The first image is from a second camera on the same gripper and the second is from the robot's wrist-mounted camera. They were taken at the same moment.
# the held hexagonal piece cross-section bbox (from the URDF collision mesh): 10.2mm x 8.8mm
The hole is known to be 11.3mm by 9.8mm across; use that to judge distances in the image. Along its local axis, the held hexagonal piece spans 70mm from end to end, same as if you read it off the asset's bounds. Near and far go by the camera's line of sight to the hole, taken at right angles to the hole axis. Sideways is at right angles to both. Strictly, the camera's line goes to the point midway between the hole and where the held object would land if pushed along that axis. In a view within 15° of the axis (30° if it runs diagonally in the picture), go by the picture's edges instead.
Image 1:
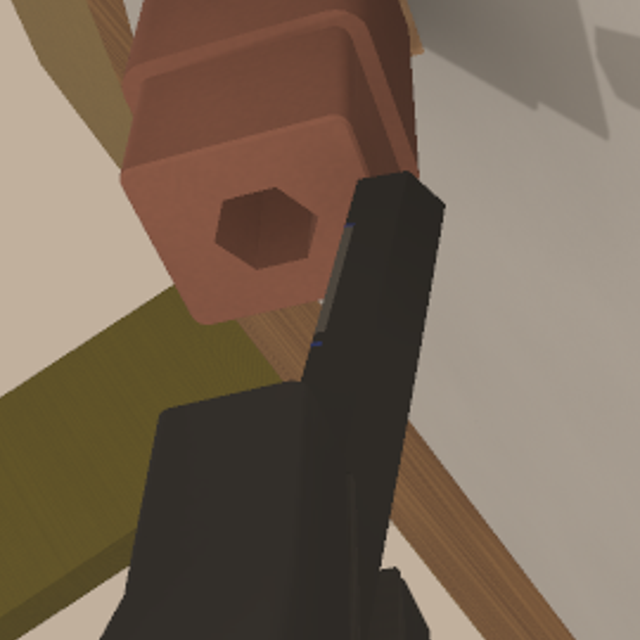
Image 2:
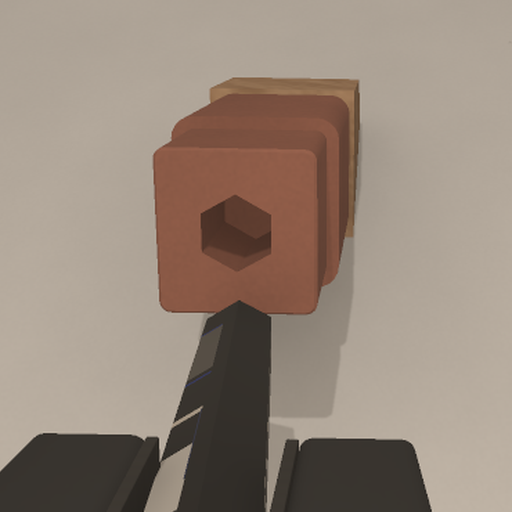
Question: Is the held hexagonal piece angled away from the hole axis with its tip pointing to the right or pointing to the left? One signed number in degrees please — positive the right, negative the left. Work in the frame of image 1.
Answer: 9
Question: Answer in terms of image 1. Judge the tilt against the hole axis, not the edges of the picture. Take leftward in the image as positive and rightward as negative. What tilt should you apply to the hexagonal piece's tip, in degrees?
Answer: 9°
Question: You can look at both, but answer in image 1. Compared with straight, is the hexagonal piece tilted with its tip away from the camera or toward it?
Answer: It's tilted with its tip away from the camera.
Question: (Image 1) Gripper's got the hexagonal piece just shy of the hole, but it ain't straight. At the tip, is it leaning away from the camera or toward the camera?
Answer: Away
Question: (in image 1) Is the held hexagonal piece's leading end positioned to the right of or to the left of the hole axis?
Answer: right
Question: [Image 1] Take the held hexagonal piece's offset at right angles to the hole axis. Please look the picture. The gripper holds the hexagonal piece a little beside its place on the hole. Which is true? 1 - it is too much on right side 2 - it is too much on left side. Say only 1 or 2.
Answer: 1
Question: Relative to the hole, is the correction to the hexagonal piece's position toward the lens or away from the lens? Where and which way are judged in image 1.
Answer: Away from the lens
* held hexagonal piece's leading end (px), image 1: [395, 212]
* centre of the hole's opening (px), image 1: [265, 229]
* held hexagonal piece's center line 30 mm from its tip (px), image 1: [347, 421]
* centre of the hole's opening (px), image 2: [236, 233]
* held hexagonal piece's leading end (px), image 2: [239, 335]
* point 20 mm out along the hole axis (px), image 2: [201, 284]
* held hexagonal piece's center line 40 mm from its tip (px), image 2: [216, 475]
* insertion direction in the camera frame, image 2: [0.00, -0.21, 0.98]
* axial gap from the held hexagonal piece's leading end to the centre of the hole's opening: 3 mm
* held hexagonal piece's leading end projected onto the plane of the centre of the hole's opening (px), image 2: [243, 326]
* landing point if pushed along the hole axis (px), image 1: [394, 192]
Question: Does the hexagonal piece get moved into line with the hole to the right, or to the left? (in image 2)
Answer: left
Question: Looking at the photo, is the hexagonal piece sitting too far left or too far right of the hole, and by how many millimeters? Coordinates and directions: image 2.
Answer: Too far right, 7 mm
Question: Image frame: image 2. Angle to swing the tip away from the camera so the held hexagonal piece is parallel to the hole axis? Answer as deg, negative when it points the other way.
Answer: -10
